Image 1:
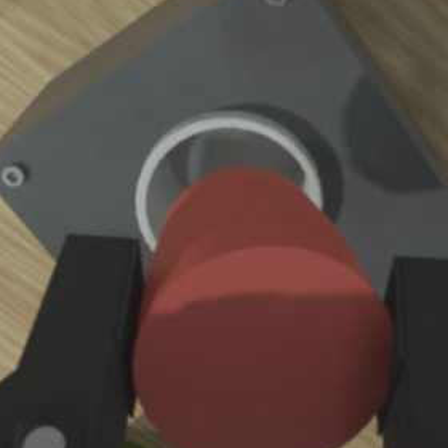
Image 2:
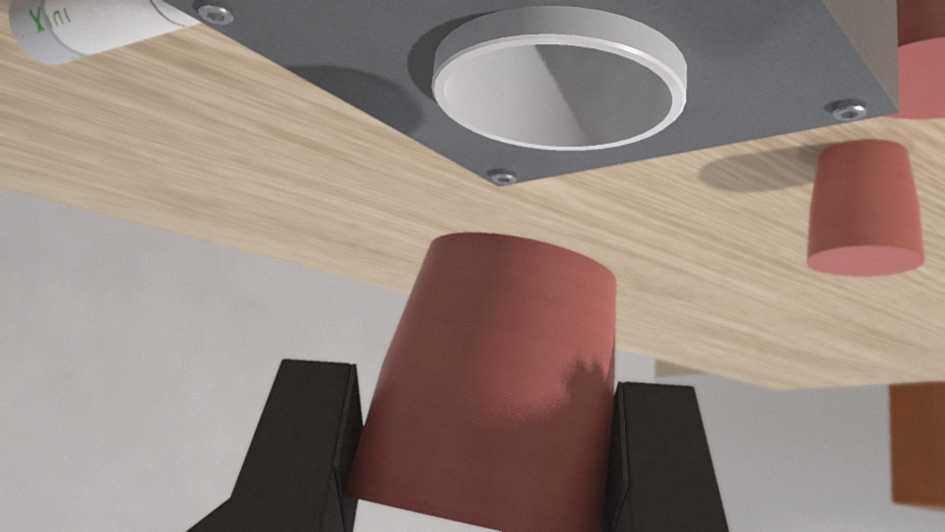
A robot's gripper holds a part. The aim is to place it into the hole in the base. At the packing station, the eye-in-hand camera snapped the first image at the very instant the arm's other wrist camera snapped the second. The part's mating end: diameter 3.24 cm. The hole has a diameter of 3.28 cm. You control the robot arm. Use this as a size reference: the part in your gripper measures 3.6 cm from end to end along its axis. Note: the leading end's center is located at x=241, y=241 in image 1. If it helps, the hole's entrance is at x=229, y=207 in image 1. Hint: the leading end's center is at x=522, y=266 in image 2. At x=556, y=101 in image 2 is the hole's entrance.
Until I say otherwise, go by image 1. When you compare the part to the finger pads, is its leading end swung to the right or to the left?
Left
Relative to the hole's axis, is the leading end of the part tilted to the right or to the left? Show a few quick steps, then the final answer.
Leading end at x=241, y=241
30 mm back along its center line: x=261, y=339
If it were straight, that would be at x=236, y=338
The difference has a component of 25.1 px to the right
At about 7.36 px/mm, that's 25.1 / 7.36 = 3.4 mm
Its rear end leans asin(3.4 / 30) = 7° that way, so its leading end points to the left
Answer: Left
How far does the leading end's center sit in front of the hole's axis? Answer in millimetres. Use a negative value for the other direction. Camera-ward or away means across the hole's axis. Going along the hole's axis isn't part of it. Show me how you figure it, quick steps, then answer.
Image 1: leading end at x=241, y=241, hole at x=229, y=207
Image 2: leading end at x=522, y=266, hole at x=556, y=101
Let g be the gap along the axis, d the offset away from image 1's camera, and s the offset to the right in image 1
s ≈ 2.8 mm
In image 1 it looks 5.5 mm out along the axis: 0.41 g + 0.91 d - 0.02 s = 5.5
In image 2 it looks 23.3 mm out along the axis: 0.9 g - 0.44 d - 0.03 s = 23.3
Solving: g = 23.7 mm, d = -4.6 mm
Answer: 4.6
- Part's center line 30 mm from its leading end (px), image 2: x=479, y=476
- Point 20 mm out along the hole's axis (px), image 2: x=546, y=232
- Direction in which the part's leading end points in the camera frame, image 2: [0.21, -0.94, 0.25]
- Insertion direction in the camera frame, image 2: [0.10, -0.96, 0.26]
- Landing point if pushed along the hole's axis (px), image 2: x=534, y=112
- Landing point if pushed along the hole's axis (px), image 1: x=245, y=186
